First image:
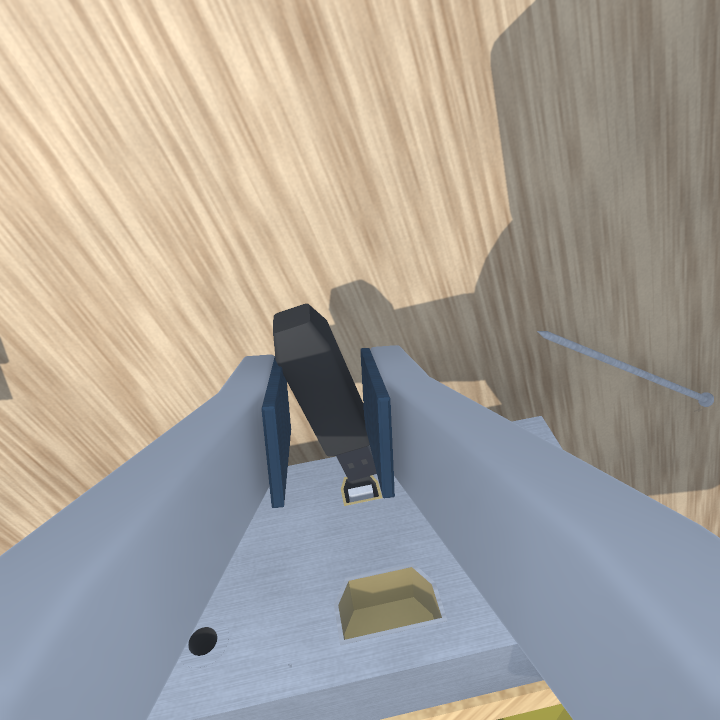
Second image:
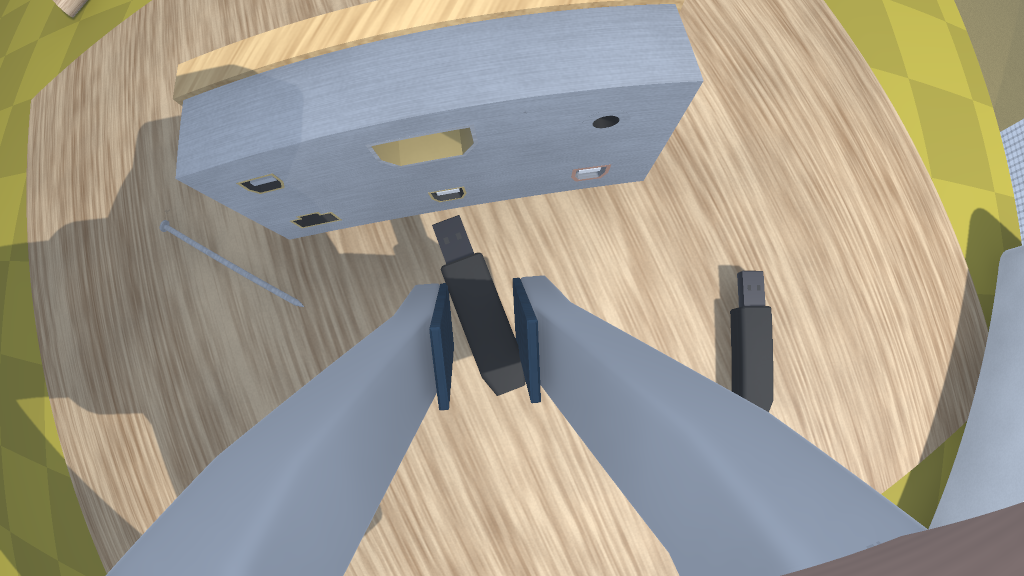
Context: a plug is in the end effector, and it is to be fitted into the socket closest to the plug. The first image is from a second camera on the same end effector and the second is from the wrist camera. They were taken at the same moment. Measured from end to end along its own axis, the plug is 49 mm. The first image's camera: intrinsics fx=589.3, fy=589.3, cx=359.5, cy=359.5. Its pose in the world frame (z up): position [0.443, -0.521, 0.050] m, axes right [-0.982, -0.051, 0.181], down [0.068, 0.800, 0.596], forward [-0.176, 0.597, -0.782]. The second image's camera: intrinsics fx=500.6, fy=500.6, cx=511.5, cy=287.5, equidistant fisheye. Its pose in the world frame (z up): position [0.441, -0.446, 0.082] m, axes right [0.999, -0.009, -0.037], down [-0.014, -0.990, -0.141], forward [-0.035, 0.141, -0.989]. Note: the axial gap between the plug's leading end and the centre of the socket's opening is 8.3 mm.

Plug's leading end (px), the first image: (363, 467)
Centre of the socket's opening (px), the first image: (360, 488)
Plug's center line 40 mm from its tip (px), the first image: (306, 350)
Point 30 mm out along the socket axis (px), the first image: (348, 404)
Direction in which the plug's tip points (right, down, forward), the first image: [0.31, 0.74, 0.60]
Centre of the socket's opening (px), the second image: (448, 195)
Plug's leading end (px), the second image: (446, 223)
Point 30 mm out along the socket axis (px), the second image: (462, 299)
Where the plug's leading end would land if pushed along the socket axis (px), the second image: (443, 195)
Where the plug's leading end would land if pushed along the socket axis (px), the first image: (365, 488)
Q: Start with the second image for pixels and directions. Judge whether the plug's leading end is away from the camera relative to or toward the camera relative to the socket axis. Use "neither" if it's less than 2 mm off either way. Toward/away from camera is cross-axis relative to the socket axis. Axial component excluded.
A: neither
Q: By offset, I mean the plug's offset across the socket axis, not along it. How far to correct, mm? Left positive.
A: -1.6 mm
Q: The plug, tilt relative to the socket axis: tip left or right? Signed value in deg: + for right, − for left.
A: -13
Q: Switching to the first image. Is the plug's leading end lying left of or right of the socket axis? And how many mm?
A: Right, 1.5 mm
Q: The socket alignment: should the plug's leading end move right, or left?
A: Left
